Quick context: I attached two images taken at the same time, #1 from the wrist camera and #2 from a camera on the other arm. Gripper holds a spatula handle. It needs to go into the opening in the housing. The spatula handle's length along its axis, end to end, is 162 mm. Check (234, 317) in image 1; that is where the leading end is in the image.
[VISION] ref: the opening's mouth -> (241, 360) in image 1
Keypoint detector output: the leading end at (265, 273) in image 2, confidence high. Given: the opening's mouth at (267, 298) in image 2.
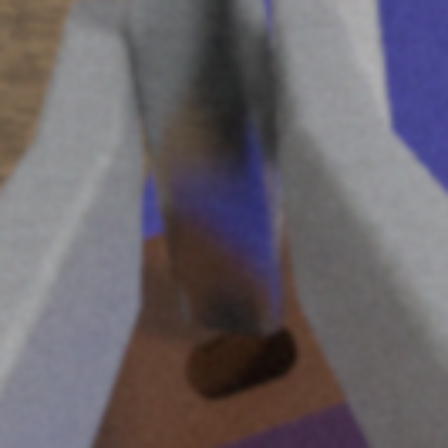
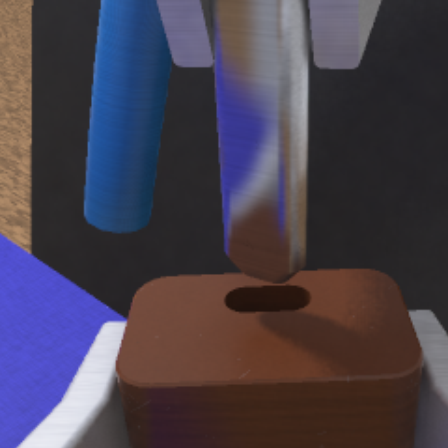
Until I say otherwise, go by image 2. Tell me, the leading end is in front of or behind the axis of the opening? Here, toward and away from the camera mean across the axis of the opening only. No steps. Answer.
in front

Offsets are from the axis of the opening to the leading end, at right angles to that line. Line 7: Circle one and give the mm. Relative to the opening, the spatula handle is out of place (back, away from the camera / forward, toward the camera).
Forward, toward the camera, 3.0 mm

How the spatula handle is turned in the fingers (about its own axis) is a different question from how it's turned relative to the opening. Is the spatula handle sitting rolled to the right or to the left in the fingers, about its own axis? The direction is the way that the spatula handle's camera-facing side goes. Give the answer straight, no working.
left

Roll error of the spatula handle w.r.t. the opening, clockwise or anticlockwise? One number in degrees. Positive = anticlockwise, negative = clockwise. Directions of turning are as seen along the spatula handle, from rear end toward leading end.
-29

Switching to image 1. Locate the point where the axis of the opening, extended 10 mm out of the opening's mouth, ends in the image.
(239, 331)

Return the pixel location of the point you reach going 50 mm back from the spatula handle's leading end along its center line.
(207, 110)

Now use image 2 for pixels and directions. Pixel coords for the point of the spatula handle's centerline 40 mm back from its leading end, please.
(261, 65)

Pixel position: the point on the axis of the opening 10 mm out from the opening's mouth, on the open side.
(265, 255)

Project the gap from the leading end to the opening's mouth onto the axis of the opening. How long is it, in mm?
7.9 mm

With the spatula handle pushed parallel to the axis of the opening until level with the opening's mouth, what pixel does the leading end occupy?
(267, 307)

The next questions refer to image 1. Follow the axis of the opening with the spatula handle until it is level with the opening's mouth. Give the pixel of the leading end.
(236, 340)
